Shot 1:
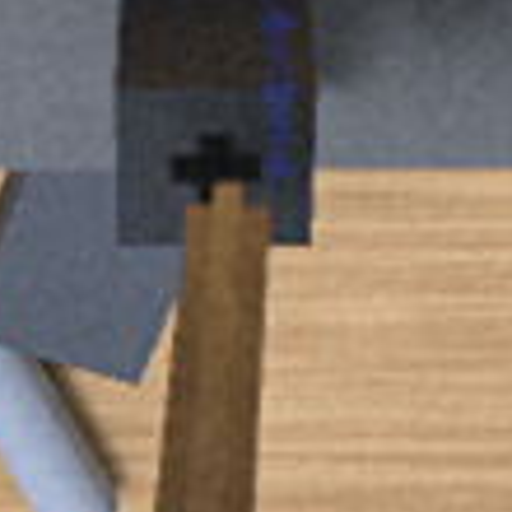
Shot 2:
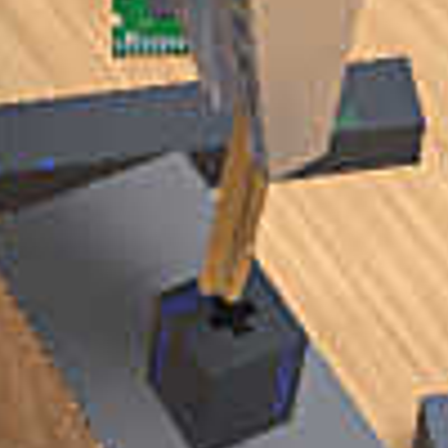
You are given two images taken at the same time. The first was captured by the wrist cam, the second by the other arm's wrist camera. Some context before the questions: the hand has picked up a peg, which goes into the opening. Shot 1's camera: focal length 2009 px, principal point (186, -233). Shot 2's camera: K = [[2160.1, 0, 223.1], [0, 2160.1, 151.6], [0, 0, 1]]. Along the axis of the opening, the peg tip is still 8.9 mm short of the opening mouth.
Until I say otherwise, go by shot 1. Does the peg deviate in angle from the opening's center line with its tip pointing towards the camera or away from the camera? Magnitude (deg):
0°
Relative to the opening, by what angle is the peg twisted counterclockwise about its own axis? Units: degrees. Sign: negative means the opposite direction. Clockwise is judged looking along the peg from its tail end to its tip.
0
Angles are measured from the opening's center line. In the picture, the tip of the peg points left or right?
right
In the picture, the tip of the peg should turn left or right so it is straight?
left
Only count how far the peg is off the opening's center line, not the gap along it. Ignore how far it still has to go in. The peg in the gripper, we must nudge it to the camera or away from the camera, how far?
Away from the camera, 2 mm.
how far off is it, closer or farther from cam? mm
closer, 2 mm
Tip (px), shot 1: (228, 216)
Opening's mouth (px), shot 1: (215, 169)
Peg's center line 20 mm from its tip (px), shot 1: (214, 392)
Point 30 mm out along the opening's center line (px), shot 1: (220, 423)
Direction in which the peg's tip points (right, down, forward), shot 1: [0.07, -0.47, 0.88]
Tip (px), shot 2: (222, 282)
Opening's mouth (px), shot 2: (232, 315)
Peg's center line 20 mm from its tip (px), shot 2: (239, 209)
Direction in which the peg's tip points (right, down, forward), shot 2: [-0.12, 0.57, 0.81]
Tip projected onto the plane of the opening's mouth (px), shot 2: (217, 315)
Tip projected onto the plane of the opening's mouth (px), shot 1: (226, 150)
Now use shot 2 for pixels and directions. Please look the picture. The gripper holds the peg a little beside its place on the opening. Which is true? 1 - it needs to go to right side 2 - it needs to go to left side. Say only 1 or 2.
1
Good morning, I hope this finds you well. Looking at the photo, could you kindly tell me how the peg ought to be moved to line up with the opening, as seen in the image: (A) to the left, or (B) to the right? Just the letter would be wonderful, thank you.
B
